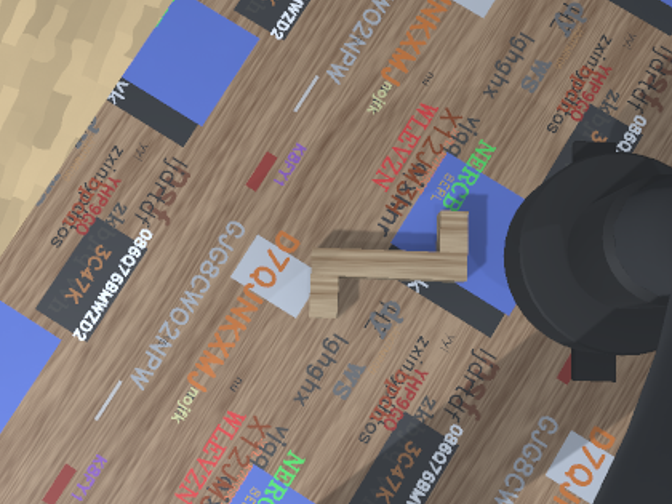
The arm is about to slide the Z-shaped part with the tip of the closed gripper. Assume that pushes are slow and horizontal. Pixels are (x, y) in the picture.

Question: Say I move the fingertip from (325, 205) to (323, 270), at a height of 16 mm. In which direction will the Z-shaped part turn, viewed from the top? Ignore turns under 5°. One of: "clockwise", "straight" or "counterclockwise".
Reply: counterclockwise

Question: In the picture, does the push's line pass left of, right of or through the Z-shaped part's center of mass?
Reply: Left of it

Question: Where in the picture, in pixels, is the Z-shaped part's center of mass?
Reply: (388, 265)

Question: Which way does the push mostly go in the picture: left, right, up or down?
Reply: down
